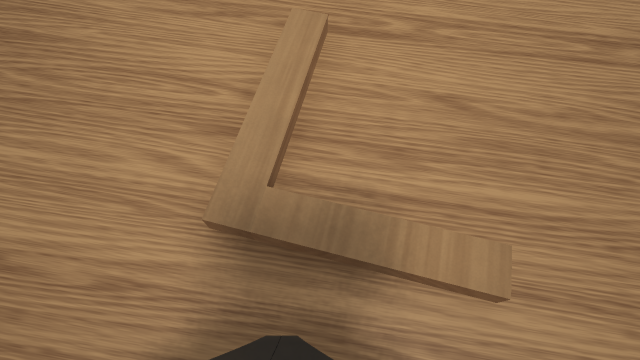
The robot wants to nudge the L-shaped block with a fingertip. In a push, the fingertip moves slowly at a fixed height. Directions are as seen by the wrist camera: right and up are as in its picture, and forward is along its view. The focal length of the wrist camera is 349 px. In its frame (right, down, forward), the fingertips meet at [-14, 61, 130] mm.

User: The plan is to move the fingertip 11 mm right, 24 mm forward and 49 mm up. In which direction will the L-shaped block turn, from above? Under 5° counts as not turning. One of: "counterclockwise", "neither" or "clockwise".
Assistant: neither

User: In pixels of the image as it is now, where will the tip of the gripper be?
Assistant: [311, 206]

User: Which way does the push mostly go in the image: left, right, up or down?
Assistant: up

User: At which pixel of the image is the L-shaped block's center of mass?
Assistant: [316, 161]
